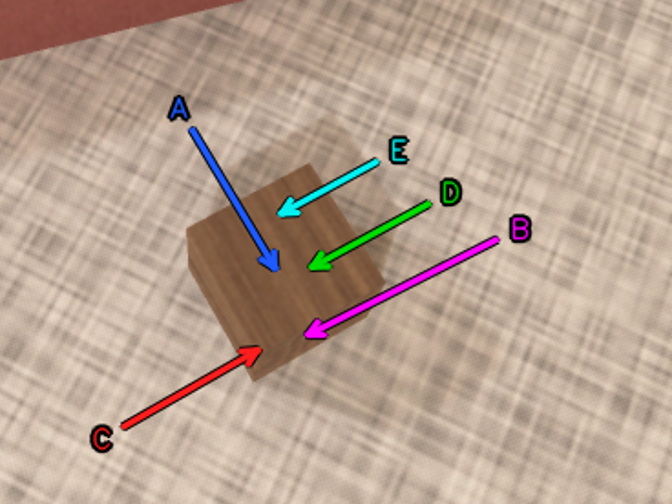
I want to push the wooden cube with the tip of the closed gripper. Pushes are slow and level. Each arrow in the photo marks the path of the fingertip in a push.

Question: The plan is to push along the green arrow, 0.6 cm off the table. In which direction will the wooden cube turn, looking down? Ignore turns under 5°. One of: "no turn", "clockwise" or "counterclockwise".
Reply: no turn

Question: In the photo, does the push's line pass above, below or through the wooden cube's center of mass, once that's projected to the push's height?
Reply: Through it

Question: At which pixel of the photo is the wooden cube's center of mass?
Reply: (280, 274)

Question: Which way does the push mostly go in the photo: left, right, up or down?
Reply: left

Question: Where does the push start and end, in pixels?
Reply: From (428, 204) to (312, 267)
